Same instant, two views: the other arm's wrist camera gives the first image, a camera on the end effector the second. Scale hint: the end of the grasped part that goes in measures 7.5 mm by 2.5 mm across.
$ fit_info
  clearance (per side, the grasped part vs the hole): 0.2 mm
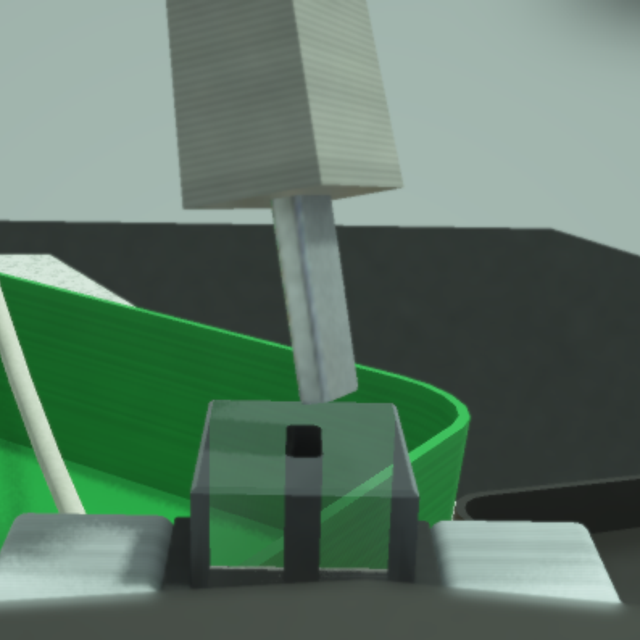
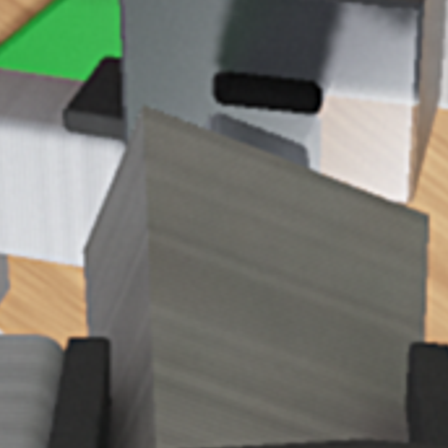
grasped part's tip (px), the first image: (330, 397)
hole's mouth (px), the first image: (303, 440)
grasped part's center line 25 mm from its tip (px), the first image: (281, 61)
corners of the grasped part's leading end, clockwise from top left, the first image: (297, 405), (332, 391), (360, 388), (328, 402)
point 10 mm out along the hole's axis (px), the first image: (306, 314)
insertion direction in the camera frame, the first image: [-0.02, 0.93, 0.36]
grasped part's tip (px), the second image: (255, 143)
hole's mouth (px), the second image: (267, 93)
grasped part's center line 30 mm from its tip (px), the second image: (257, 342)
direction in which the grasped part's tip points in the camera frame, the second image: [-0.03, -0.43, 0.90]
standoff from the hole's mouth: 3.6 mm
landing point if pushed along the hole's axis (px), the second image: (265, 117)
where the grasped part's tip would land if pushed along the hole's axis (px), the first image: (328, 441)
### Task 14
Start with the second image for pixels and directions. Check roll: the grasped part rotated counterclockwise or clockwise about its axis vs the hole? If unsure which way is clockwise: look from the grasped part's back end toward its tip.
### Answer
clockwise
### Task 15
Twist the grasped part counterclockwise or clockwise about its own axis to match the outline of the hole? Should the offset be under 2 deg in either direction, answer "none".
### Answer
counterclockwise
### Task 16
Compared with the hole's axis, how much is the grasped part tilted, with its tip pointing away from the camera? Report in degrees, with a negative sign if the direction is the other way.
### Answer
13
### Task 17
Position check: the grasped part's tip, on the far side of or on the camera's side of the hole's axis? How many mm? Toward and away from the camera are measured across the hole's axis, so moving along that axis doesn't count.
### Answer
far side, 1.9 mm
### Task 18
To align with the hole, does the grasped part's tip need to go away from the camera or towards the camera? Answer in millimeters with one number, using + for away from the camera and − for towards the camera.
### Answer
-1.9
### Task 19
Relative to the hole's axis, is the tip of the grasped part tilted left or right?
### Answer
left
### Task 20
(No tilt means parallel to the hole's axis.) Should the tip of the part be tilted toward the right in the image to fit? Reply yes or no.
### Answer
yes
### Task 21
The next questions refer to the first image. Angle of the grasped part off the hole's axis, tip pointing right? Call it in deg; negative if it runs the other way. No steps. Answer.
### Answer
10
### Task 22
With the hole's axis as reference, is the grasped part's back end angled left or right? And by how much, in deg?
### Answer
left, 10 deg
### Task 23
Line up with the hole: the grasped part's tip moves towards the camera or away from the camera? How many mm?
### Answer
away, 0.1 mm
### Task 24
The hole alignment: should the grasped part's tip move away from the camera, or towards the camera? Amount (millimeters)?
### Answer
away, 0.1 mm
